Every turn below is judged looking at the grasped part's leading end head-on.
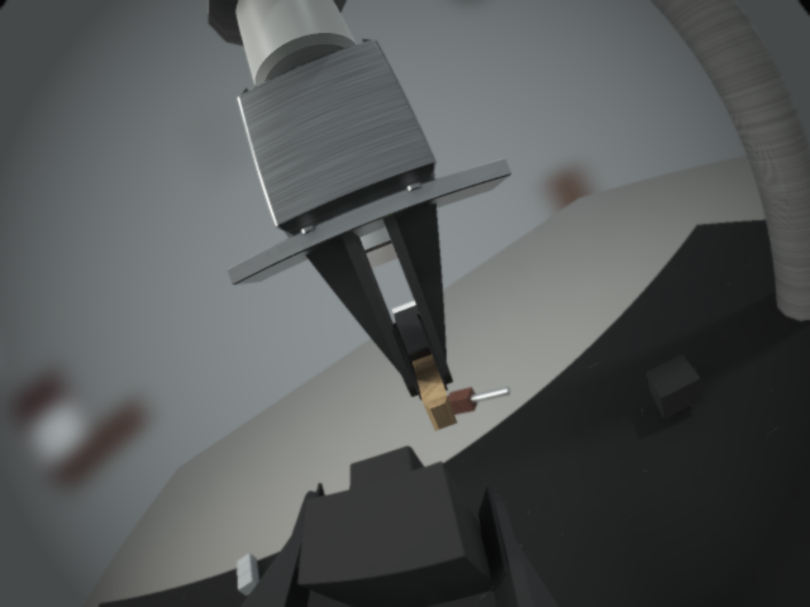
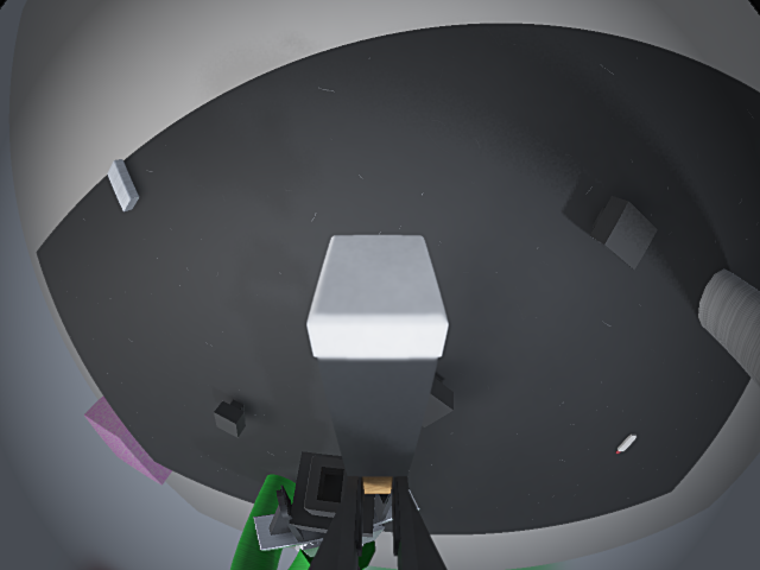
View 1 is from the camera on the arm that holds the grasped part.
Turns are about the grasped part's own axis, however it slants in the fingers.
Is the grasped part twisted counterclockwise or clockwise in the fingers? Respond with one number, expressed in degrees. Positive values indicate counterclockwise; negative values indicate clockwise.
-23
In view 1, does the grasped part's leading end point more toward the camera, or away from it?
Away
